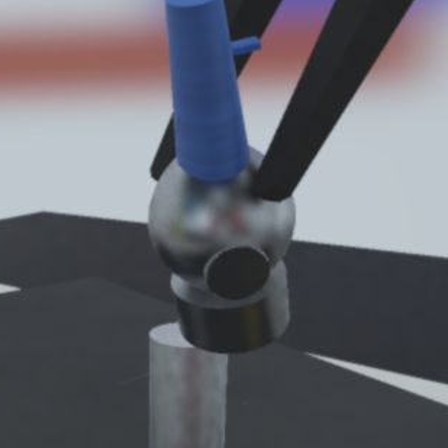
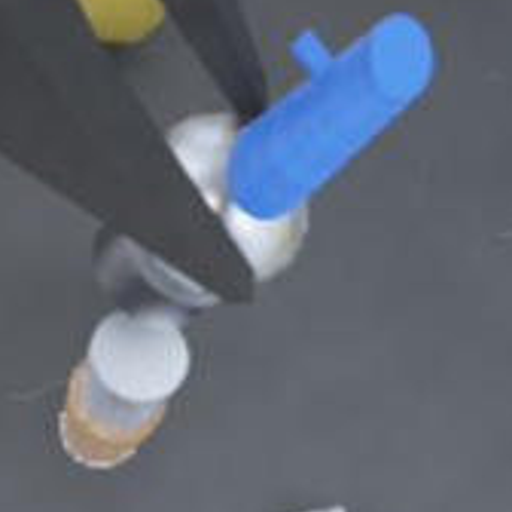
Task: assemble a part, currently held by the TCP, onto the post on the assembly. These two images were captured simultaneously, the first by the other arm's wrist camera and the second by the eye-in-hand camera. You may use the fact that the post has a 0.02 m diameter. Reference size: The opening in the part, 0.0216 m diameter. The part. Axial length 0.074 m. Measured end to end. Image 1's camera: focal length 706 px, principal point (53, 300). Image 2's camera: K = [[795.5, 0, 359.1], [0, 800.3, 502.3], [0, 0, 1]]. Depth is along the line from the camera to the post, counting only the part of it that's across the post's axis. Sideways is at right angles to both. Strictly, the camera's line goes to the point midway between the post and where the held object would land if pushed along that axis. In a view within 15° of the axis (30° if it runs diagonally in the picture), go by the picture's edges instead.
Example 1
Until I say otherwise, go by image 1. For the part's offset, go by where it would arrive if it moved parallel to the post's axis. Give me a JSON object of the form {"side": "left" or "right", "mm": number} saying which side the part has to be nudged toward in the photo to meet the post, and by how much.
{"side": "left", "mm": 10.6}
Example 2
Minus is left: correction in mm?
-10.6 mm
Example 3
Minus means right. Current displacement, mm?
-10.6 mm
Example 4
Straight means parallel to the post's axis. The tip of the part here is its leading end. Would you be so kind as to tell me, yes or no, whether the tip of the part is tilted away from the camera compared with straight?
Yes
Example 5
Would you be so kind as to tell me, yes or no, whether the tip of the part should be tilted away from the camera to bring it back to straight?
No
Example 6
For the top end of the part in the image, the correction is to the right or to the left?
right
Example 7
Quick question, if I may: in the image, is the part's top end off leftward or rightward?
It is off 8° leftward.
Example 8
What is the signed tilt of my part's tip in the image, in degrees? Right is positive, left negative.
8°
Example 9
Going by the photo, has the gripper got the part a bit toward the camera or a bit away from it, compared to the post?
A bit toward the camera, 11.8 mm.
